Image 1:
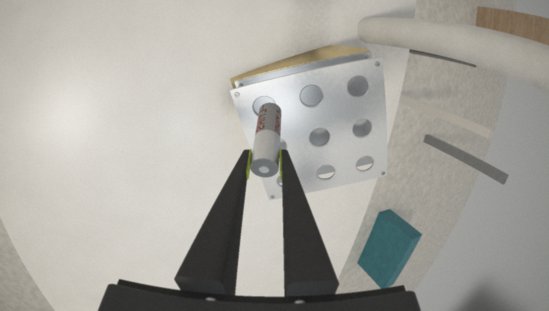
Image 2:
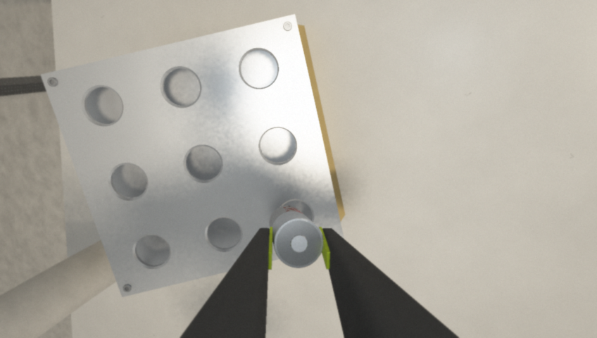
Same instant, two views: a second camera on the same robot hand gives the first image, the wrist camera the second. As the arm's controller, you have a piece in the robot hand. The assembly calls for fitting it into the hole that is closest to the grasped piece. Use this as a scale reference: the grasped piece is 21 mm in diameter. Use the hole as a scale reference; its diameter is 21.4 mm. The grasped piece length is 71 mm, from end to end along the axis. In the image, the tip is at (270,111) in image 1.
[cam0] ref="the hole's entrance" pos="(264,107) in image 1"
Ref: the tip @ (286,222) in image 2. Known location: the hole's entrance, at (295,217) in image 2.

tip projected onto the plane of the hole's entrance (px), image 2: (286,216)
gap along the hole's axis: 10.8 mm

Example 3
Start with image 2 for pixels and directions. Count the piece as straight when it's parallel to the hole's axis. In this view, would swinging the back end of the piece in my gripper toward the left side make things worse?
No

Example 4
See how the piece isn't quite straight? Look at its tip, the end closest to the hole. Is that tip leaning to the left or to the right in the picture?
Left
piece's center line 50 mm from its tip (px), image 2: (294,235)

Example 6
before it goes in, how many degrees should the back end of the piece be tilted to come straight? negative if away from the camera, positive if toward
-12°

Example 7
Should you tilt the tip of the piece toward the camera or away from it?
toward
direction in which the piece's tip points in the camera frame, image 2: [-0.10, 0.02, 0.99]

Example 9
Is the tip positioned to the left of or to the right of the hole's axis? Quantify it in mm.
left, 5.9 mm

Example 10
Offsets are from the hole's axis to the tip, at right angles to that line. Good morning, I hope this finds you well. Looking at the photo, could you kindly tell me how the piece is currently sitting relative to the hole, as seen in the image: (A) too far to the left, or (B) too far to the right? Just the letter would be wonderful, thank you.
A
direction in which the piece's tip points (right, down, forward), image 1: [0.05, -0.71, 0.70]
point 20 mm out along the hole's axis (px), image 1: (263,115)
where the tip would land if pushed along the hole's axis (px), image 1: (270,107)
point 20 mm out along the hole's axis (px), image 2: (297,228)

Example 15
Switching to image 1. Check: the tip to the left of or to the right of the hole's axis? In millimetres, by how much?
right, 5.9 mm

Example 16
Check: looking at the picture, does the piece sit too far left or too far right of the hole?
Too far right

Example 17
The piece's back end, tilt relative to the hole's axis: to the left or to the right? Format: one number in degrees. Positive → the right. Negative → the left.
-1
